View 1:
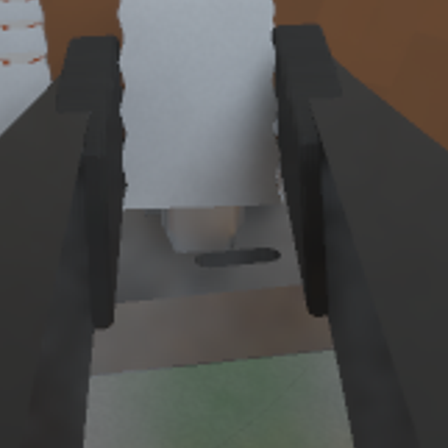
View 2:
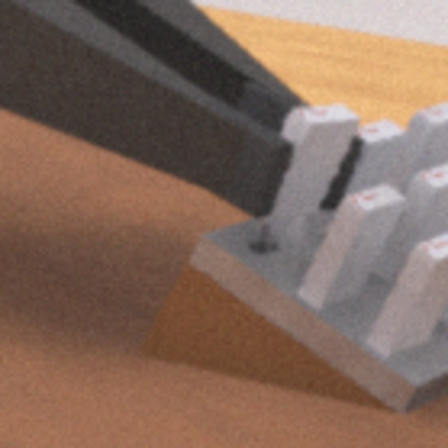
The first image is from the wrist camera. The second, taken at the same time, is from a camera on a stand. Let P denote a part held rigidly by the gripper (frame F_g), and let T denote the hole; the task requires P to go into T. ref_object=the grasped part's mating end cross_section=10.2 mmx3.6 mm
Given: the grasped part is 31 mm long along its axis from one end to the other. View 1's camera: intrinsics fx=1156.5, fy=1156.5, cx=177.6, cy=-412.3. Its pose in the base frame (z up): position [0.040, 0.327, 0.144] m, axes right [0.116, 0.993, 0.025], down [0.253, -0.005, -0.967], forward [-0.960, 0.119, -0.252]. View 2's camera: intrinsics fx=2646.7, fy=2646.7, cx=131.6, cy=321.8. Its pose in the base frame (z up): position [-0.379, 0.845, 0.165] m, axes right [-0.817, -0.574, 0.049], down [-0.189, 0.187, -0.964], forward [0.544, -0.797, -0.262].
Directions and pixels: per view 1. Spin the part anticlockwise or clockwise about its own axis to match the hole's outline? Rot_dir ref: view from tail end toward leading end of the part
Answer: anticlockwise
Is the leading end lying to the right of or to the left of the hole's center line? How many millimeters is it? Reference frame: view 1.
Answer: left, 4 mm
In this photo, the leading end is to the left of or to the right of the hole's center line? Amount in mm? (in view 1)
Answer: left, 4 mm
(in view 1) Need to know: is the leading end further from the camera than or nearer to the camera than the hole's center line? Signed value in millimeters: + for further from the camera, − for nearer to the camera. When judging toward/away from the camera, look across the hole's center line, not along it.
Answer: -2
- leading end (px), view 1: (203, 247)
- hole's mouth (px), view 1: (237, 257)
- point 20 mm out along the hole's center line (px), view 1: (231, 89)
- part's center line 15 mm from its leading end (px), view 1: (199, 118)
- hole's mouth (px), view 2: (262, 246)
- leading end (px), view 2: (271, 230)
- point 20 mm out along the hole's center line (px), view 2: (298, 171)
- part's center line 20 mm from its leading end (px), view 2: (307, 156)
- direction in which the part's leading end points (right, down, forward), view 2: [-0.38, 0.81, 0.45]
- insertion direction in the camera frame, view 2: [-0.37, 0.81, 0.45]
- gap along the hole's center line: 2 mm
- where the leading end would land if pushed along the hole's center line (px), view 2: (267, 238)
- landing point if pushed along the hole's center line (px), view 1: (204, 267)
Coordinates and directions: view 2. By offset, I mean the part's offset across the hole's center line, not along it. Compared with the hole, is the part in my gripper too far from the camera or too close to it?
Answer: It's too far from the camera.
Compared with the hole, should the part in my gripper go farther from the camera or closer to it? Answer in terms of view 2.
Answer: It should go closer to the camera.
